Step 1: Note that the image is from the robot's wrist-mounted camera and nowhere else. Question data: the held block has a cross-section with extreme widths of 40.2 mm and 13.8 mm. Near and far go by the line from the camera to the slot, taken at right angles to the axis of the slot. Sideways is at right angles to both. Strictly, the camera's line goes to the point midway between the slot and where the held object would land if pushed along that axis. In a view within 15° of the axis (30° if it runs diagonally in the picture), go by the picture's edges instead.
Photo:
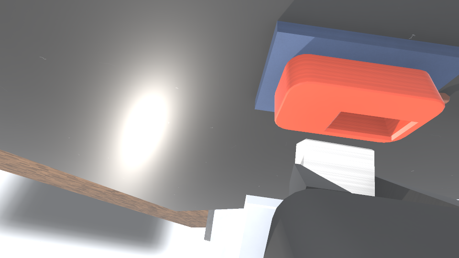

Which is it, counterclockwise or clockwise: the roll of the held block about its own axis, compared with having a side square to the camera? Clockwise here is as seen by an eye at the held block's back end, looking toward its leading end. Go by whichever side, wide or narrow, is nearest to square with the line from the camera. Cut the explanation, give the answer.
Clockwise
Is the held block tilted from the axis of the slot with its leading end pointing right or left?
Right
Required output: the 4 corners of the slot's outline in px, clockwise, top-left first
(342, 113), (412, 123), (390, 139), (327, 130)
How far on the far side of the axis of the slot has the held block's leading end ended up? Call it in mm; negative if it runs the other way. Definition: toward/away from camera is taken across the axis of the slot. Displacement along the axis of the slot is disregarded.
-23.5
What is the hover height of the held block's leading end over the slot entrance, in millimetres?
23.3
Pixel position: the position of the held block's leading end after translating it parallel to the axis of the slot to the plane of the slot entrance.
(328, 114)
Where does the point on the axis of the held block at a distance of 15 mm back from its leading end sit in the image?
(332, 170)
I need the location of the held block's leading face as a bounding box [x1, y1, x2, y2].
[298, 138, 371, 152]
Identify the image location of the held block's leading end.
(333, 145)
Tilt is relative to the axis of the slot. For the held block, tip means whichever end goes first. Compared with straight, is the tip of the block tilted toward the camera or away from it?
The tip is tilted 14.4° toward the camera.
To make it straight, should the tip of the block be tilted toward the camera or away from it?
The tip should be tilted 14.4° away from the camera.
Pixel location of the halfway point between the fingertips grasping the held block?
(331, 178)
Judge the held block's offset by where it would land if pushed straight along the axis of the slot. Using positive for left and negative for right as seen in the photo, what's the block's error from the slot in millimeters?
+21.2 mm
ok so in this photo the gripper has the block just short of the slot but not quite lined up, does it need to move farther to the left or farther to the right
farther to the right
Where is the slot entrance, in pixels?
(367, 127)
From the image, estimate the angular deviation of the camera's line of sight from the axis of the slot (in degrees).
58.6
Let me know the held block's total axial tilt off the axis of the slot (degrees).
18.2
